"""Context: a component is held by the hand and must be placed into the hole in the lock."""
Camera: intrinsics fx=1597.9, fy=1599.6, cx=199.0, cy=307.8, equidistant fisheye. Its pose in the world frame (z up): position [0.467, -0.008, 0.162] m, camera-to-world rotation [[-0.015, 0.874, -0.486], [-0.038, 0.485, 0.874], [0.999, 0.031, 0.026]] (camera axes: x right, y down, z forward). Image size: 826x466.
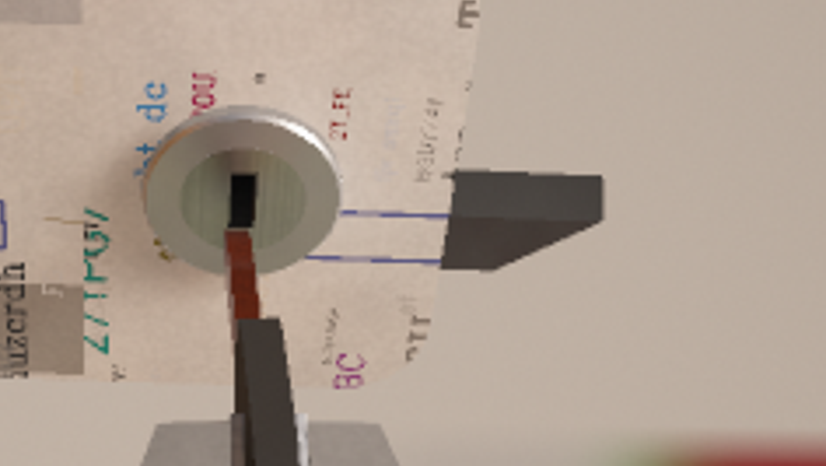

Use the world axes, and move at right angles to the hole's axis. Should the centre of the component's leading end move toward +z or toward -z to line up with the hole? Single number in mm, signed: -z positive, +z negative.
-1
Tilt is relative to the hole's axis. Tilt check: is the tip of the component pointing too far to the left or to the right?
left
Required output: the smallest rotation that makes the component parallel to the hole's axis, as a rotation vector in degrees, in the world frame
[1, 3, 0]
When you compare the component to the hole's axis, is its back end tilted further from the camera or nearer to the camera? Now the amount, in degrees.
0°
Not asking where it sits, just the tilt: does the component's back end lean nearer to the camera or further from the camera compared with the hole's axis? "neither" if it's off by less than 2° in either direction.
neither
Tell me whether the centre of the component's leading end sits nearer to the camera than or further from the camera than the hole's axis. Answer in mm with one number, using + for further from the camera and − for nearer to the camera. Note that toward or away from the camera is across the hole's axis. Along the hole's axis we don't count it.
+1
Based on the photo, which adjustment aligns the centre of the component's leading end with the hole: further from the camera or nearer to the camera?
Nearer
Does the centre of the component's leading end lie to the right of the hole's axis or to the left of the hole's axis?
Left
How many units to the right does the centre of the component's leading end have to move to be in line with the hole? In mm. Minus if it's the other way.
+1
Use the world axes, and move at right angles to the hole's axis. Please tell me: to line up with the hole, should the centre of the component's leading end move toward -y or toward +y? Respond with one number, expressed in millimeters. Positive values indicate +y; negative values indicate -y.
-1
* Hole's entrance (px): (242, 200)
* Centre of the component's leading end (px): (235, 237)
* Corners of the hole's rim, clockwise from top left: (231, 172), (258, 173), (254, 228), (228, 227)
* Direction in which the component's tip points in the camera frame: [-0.06, -0.64, 0.77]
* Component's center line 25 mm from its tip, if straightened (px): (241, 422)
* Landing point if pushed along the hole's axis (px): (234, 207)
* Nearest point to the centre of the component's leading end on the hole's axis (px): (244, 231)
